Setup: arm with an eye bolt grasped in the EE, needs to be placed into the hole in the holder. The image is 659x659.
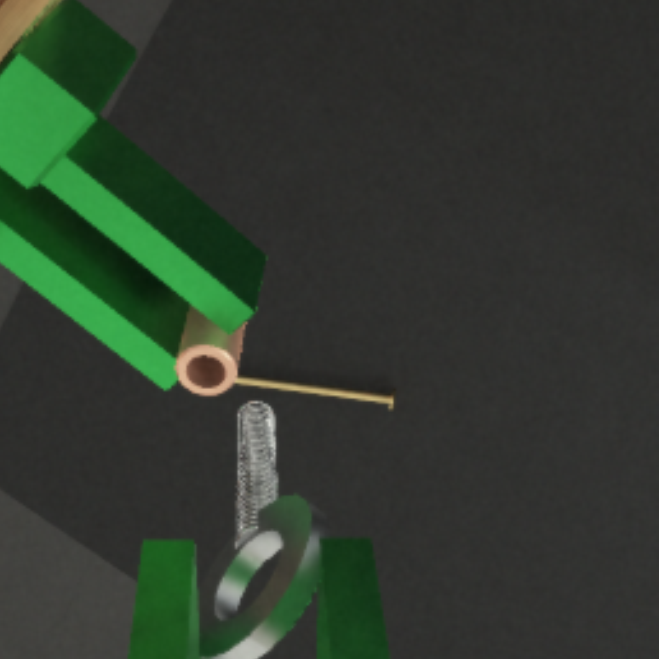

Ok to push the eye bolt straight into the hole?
Not yet. Tilt the eye bolt's back end 4 degrees left and 9 degrees away from the camera, pivoting on its tip. Move the eye bolt 9 mm left and 5 mm towards the camera. Then push it straight in.
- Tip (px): (255, 416)
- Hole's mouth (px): (205, 372)
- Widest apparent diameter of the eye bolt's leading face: 36 px
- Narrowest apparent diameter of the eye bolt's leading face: 31 px
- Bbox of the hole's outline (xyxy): [185, 355, 226, 388]
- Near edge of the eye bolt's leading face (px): (258, 400)
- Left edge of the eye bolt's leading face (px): (238, 413)
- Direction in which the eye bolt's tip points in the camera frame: [0.00, -0.55, 0.84]
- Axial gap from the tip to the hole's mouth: 3 mm
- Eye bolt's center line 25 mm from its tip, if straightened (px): (241, 523)
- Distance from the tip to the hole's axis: 10 mm
